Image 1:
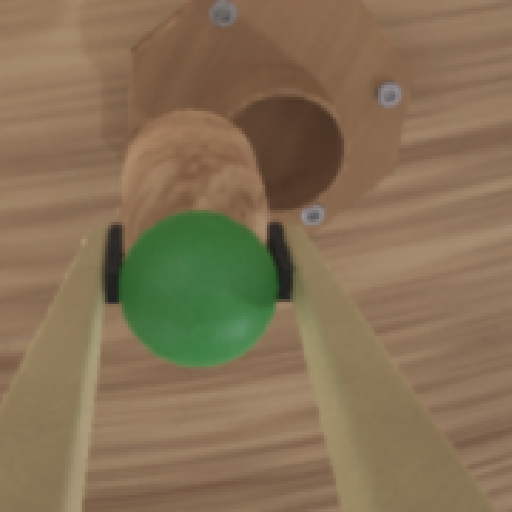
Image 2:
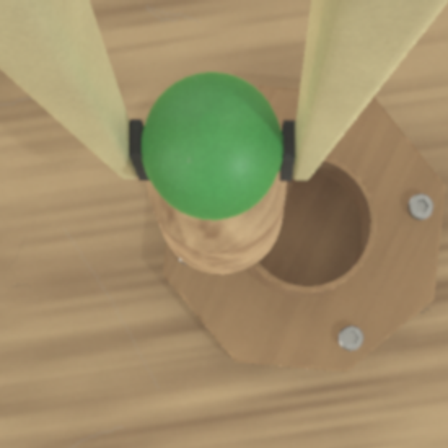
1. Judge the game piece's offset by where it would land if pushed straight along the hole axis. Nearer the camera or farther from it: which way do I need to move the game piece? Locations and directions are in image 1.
Farther from it.
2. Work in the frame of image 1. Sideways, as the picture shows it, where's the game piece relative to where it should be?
Too far left
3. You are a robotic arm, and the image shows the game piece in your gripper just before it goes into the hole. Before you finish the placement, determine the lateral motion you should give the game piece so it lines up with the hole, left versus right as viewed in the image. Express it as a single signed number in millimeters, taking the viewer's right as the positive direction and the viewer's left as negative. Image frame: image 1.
+19.4 mm
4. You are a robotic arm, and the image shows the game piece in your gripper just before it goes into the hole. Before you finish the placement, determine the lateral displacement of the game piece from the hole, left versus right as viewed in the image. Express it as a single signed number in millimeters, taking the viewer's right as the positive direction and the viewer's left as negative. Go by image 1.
-19.4 mm
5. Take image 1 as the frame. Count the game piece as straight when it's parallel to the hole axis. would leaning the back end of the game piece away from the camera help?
yes
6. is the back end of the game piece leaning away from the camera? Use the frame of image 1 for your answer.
no
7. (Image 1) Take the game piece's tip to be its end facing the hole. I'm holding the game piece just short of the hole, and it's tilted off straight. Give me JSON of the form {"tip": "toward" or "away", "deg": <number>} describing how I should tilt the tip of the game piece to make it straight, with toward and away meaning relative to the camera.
{"tip": "toward", "deg": 5}
